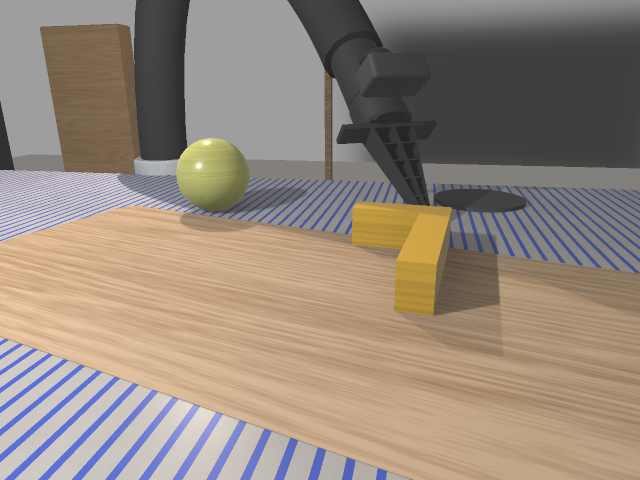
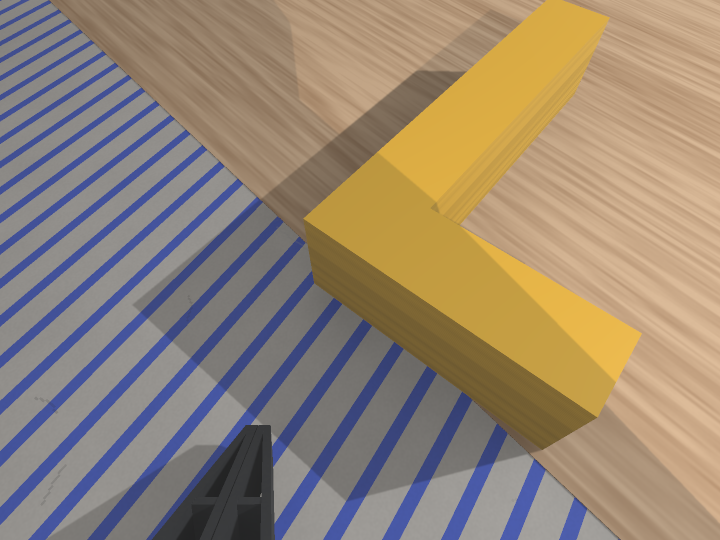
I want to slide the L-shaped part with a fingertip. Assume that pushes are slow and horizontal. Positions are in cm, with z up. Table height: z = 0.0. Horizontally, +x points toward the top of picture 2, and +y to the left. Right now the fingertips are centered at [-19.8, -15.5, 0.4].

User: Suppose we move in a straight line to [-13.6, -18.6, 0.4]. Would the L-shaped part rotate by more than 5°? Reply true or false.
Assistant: true
